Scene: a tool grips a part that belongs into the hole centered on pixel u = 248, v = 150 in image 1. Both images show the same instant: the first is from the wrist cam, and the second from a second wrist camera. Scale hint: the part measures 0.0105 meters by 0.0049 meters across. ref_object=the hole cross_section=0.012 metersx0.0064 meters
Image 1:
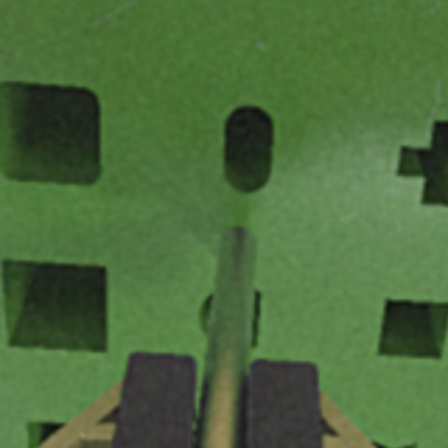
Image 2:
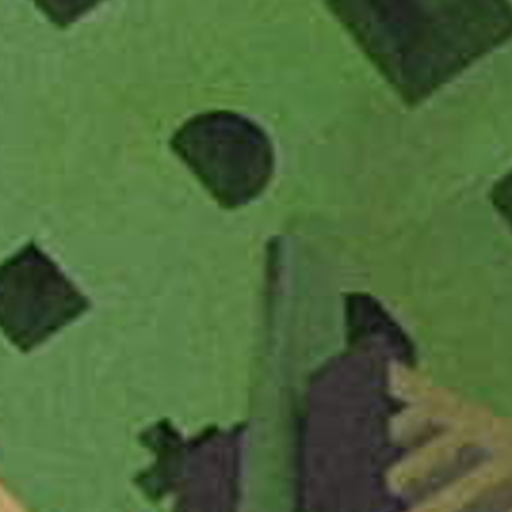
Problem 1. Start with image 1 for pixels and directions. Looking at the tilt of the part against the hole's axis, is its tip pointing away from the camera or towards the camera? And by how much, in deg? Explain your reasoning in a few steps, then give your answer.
If it were straight, the part would be seen about 28° from end-on
It's seen about 30° from end-on
Its rear end leans 30 - 28 = 2° away from the camera, so its tip points towards the camera
Answer: 2° towards
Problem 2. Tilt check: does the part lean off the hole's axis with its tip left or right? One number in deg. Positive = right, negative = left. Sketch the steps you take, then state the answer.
Tip at (237, 261)
30 mm back along its center line: (223, 401)
If it were straight, that would be at (231, 394)
The difference has a component of 7.7 px left
At about 9.34 px/mm, that's 7.7 / 9.34 = 0.8 mm
Its rear end leans asin(0.8 / 30) = 2° that way, so its tip points right
Answer: 2
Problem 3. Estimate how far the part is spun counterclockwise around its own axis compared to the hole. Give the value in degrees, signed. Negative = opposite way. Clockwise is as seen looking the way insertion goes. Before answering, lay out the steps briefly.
Across its tip, its midline runs from (218, 259) to (256, 262)
Matched to the hole, that would run from (218, 259) to (256, 262)
So it's rolled about 0°
Answer: 0
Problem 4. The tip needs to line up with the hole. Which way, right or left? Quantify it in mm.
0.8 mm right
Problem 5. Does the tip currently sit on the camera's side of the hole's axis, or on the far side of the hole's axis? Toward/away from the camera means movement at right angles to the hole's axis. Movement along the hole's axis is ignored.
Far side
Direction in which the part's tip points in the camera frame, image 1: [0.00, -0.60, 0.80]
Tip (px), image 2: (301, 276)
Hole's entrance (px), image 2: (372, 337)
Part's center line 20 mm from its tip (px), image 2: (300, 374)
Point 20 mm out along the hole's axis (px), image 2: (380, 444)
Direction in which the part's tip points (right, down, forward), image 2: [0.00, -0.29, 0.96]
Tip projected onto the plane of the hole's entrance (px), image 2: (301, 248)
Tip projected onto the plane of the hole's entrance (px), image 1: (238, 238)
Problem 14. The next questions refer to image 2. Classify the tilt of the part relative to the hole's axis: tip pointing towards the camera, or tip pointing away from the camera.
Away
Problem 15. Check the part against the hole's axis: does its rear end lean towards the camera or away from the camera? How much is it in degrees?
3° towards
